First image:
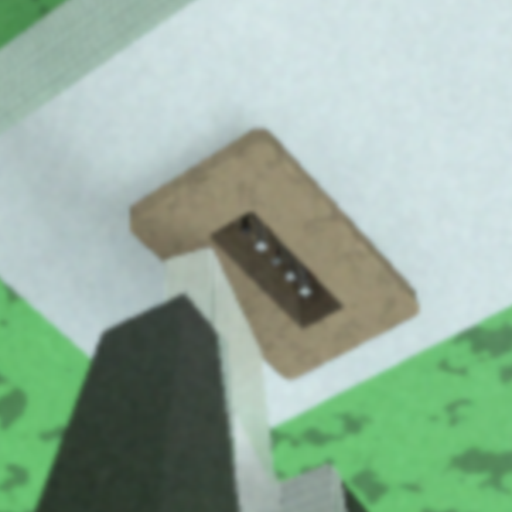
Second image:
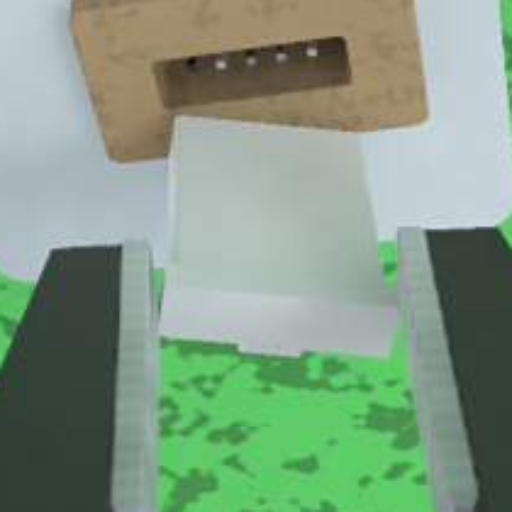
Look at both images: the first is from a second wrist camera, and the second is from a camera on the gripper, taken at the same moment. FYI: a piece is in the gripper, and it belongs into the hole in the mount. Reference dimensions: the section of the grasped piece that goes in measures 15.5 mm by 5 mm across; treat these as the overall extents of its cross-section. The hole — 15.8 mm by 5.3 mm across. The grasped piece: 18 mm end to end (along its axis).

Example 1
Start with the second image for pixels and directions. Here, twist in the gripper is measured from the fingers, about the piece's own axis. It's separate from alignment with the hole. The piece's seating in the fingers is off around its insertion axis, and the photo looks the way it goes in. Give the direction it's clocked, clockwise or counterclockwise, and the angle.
clockwise, 11.7°
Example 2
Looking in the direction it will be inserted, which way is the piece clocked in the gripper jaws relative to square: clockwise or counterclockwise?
Clockwise
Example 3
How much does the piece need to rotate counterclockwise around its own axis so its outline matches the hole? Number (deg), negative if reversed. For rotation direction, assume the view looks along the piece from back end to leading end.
17.4
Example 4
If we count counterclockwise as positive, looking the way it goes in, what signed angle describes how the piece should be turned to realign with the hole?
17.4°
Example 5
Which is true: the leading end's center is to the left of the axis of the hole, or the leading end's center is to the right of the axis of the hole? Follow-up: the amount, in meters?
Right, 0.0006 m
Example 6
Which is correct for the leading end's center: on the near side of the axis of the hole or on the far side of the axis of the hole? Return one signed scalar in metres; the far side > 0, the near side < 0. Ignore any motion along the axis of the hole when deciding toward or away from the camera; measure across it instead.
0.0076
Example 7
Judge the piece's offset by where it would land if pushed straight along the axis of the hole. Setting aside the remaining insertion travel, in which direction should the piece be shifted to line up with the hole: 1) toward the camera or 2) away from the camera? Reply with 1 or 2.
1
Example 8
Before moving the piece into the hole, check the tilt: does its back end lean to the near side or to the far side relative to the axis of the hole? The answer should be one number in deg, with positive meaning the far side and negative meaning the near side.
0.0
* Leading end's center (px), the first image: (214, 307)
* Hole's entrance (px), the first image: (277, 272)
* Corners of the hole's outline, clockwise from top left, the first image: (207, 236), (251, 209), (345, 307), (301, 330)
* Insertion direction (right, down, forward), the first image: [0.04, -0.49, 0.87]
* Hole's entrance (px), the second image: (252, 73)
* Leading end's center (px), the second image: (264, 143)
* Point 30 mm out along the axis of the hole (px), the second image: (275, 408)
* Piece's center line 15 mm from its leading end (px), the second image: (275, 291)
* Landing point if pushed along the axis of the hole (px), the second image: (264, 142)
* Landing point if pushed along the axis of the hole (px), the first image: (214, 306)
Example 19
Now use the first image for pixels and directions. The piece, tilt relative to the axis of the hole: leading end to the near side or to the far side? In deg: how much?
0.0°
